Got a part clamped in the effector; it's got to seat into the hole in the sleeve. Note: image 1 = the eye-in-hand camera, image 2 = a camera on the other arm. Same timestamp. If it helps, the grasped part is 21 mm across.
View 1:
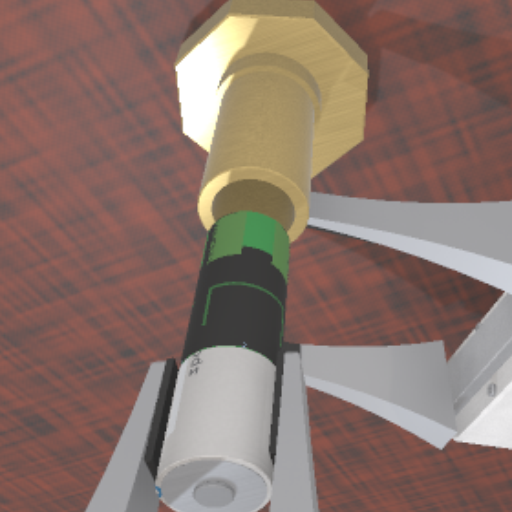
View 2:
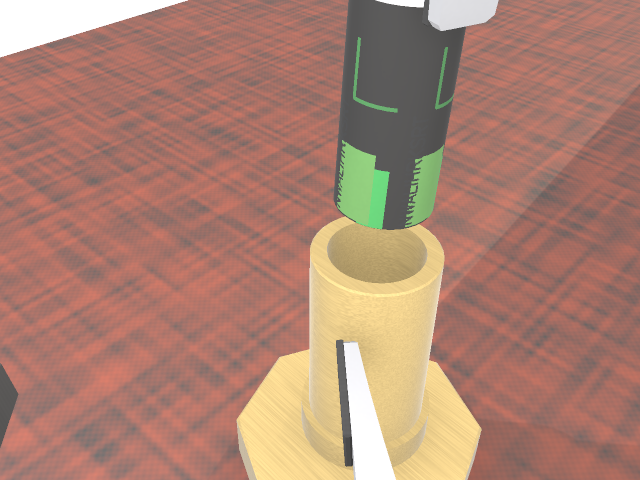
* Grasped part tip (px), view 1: (248, 243)
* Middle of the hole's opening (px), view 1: (253, 212)
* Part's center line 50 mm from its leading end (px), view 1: (226, 401)
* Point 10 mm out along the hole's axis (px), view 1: (250, 236)
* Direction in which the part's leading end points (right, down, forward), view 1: [-0.05, -0.63, 0.77]
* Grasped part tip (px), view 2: (383, 201)
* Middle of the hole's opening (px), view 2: (377, 250)
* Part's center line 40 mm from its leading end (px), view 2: (407, 12)
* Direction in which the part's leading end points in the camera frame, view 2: [-0.05, 0.80, 0.60]
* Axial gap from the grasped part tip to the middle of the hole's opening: 12.9 mm
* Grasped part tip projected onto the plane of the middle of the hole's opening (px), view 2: (379, 249)
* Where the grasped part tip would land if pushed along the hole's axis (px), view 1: (253, 210)

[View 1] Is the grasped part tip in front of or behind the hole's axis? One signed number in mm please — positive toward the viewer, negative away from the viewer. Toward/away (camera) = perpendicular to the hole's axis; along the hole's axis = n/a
+0.5

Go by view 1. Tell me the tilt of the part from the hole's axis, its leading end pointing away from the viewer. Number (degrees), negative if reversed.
+2

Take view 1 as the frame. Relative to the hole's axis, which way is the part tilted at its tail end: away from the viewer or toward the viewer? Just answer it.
Toward

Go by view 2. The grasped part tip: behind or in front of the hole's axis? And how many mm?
Behind, 0.2 mm
